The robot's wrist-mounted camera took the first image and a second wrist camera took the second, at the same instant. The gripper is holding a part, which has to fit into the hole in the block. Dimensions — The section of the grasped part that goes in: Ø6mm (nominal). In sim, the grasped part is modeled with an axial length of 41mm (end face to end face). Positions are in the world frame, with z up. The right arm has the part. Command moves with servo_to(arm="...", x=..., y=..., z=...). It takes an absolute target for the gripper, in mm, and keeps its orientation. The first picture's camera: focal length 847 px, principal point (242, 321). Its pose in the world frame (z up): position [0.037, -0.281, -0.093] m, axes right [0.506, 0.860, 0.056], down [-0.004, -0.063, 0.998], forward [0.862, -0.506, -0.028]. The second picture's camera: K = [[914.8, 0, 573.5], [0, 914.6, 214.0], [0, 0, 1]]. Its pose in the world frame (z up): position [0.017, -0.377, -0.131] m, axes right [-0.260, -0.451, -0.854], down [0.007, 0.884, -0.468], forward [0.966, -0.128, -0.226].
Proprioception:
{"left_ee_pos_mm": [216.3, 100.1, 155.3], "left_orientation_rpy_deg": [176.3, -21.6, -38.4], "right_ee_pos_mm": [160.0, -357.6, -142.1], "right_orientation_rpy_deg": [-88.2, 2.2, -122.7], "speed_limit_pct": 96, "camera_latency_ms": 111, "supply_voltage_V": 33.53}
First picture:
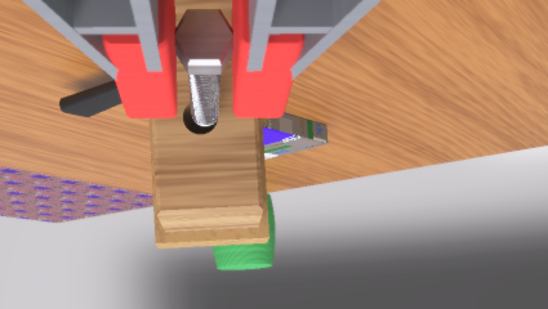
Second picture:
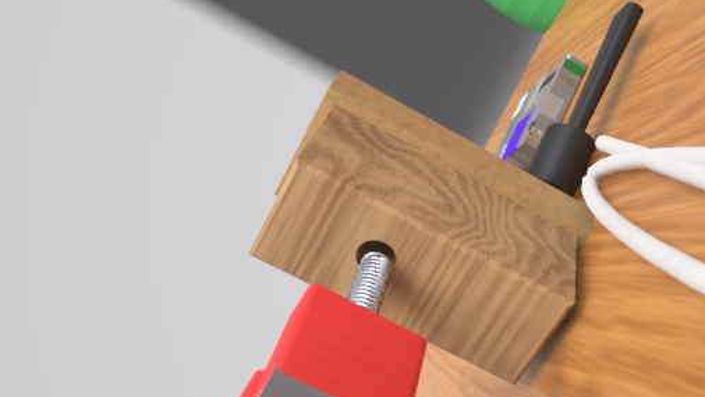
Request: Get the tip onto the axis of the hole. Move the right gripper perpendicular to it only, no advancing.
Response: servo_to(arm="right", x=159.4, y=-358.5, z=-141.3)
